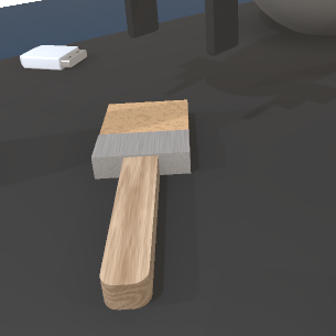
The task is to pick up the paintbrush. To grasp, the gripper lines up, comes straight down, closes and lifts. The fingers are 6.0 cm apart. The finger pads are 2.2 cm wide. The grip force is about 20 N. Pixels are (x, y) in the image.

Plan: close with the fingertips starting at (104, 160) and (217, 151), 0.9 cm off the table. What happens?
A finger hits the paintbrush on the way in.
